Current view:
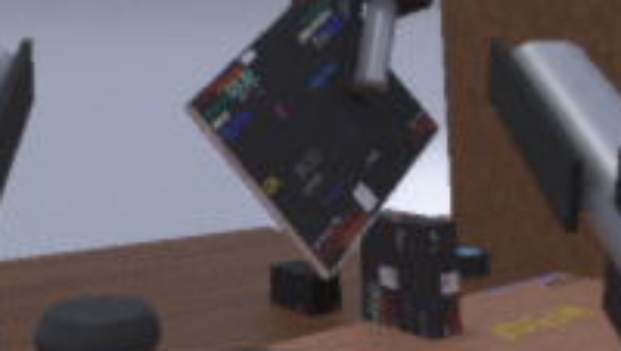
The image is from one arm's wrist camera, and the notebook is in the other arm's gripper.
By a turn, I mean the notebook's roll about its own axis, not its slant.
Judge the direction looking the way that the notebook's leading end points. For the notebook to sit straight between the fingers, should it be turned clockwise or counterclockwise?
Counterclockwise
